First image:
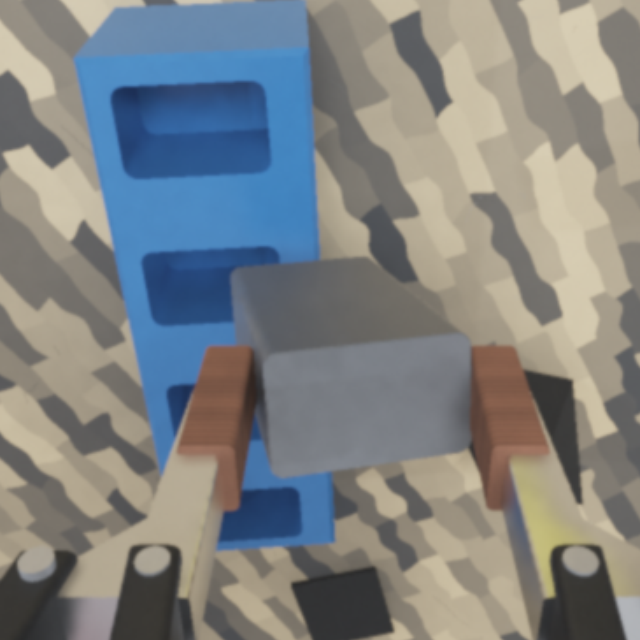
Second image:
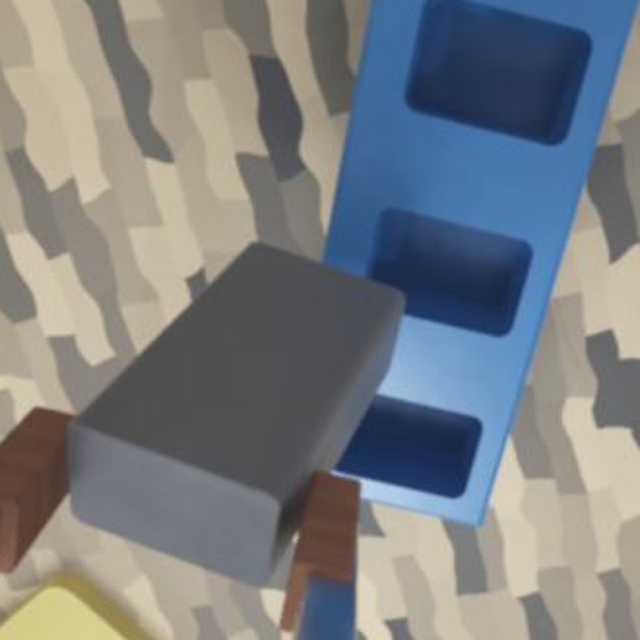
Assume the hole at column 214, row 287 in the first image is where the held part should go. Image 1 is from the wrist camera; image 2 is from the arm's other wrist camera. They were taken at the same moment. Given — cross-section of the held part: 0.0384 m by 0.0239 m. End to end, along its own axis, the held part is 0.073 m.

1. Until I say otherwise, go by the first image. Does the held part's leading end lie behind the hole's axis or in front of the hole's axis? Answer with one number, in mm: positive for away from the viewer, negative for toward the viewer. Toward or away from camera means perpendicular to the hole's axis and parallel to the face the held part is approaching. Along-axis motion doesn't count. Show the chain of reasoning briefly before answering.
Tip at (305, 305), hole at (214, 287)
Gap along the axis ≈ 27.1 mm
Pushed straight in, it lands at (303, 255)
Its miss has a component of 38.0 px toward the viewer
Scale that way ≈ 2.89 px/mm
Offset = 38.0 / 2.89 = 13.1 mm
Answer: -13.1
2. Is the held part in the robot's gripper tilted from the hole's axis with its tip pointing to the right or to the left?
left
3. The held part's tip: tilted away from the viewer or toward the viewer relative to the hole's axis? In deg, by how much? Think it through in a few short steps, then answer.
Tip at (305, 305)
50 mm back along its center line: (345, 365)
If it were straight, that would be at (308, 431)
The difference has a component of 59.4 px toward the viewer
At about 3.72 px/mm, that's 59.4 / 3.72 = 16.0 mm
Its tail end leans asin(16.0 / 50) = 19° that way, so its tip points away from the viewer
Answer: 19° away
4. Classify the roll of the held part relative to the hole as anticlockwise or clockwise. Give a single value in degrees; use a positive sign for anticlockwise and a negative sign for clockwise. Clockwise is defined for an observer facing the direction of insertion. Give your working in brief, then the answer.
Across its tip, its midline runs from (233, 312) to (374, 298)
Matched to the hole, that would run from (233, 314) to (374, 296)
So it's rolled about 2° clockwise
Answer: -2
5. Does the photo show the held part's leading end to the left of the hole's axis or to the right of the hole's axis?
right
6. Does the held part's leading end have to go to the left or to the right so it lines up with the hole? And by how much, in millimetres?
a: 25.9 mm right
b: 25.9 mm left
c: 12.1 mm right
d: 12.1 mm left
b
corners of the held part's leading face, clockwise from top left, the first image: (229, 267), (373, 255), (376, 339), (236, 355)
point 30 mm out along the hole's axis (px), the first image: (205, 345)
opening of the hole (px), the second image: (446, 274)
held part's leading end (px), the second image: (320, 309)
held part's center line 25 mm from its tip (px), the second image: (278, 364)
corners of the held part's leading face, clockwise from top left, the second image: (248, 237), (408, 291), (388, 376), (240, 324)
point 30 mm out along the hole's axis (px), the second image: (445, 301)
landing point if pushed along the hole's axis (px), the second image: (335, 284)
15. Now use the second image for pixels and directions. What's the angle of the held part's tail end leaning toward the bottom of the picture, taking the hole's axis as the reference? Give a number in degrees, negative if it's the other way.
+15
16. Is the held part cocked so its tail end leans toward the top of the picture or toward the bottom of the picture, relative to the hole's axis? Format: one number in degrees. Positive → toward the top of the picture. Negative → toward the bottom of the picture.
-15
